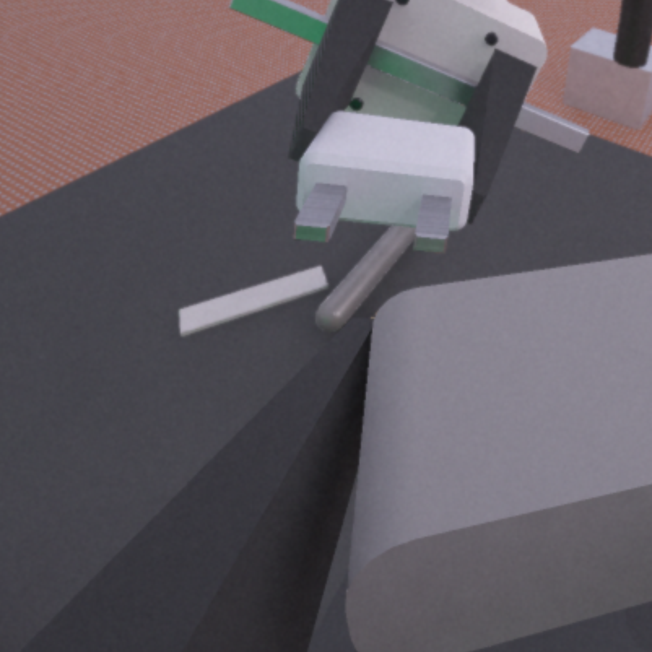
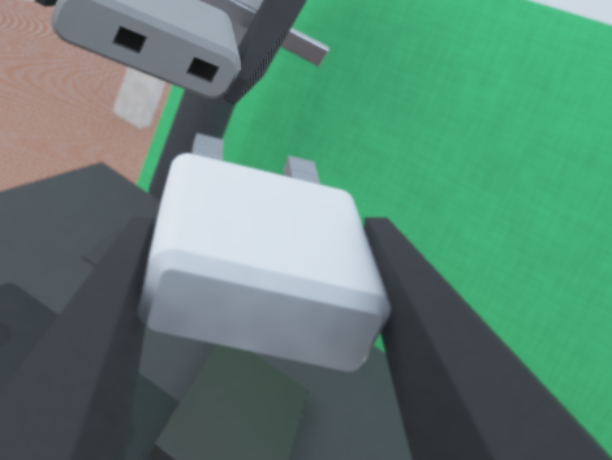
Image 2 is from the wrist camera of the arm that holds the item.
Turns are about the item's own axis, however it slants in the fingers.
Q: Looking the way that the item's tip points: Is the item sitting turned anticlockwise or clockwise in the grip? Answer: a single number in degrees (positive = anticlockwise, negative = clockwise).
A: -16
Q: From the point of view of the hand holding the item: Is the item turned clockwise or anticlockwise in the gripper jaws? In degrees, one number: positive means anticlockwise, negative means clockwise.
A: -16
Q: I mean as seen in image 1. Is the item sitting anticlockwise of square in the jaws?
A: yes
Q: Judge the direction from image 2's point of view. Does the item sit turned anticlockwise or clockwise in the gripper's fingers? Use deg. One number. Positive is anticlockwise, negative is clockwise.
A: -16
